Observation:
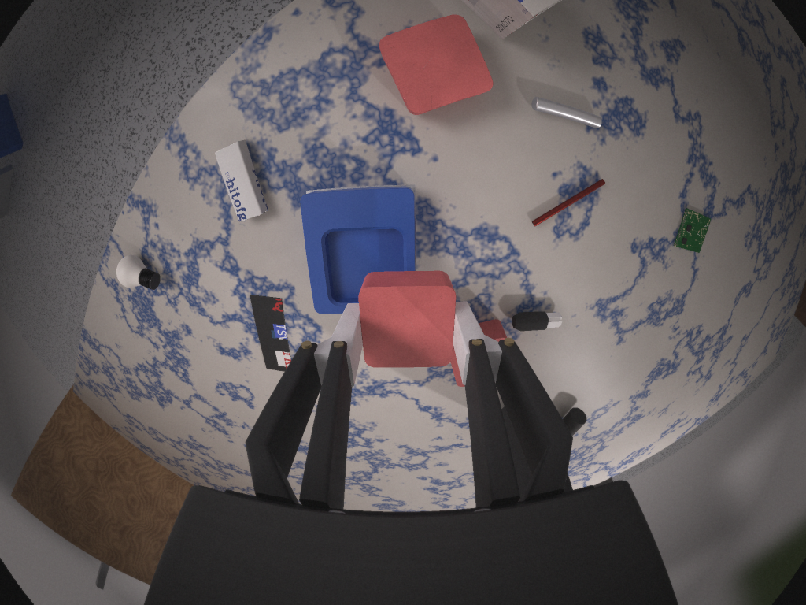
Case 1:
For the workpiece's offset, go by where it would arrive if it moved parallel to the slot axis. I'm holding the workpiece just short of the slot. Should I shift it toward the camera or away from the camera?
I should shift it toward the camera.

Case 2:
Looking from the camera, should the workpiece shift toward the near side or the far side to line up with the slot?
Near side

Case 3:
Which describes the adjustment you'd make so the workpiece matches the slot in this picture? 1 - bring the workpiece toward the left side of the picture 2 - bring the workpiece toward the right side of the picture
1

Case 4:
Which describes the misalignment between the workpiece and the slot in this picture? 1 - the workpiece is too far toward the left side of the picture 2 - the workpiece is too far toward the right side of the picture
2
